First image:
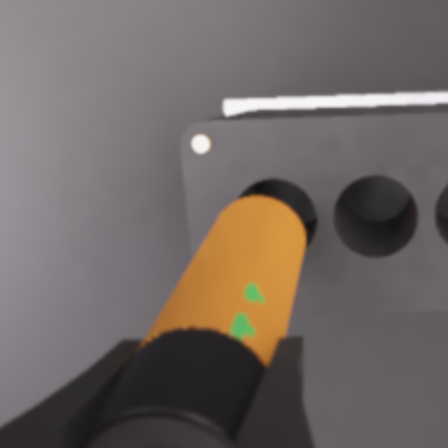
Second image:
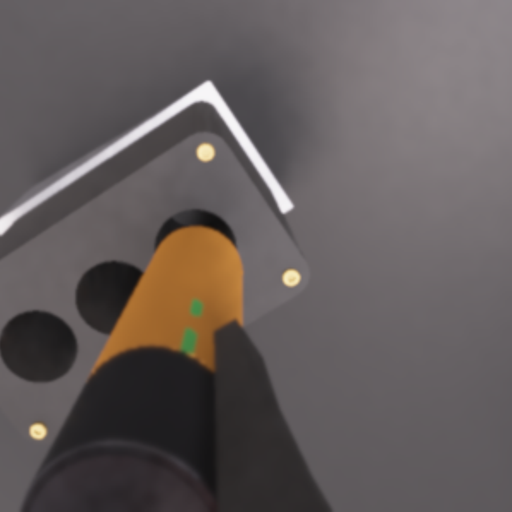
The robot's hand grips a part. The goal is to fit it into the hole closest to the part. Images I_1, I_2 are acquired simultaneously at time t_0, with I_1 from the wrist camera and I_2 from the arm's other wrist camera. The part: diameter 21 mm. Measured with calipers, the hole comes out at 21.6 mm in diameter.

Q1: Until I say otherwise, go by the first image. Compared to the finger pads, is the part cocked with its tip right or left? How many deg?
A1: Left, 1°
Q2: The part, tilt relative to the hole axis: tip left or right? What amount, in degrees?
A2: Left, 1°
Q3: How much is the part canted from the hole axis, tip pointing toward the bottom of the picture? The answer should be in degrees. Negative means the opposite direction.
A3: -9
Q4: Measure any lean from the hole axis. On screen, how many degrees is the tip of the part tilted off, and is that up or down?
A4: 9°, up
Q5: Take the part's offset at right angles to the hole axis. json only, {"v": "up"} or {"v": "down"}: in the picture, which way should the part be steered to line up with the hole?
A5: {"v": "up"}
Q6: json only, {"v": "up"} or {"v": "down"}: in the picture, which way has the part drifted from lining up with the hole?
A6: {"v": "down"}
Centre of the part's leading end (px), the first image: (259, 238)
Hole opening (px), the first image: (274, 220)
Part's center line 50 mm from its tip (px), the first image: (205, 375)
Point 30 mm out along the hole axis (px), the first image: (249, 255)
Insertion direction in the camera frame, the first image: [0.01, -0.21, 0.98]
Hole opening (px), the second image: (195, 248)
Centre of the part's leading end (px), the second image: (197, 271)
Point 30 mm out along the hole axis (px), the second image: (195, 314)
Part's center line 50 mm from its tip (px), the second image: (160, 412)
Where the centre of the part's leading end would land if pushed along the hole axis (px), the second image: (197, 244)
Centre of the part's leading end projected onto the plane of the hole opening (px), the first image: (271, 223)
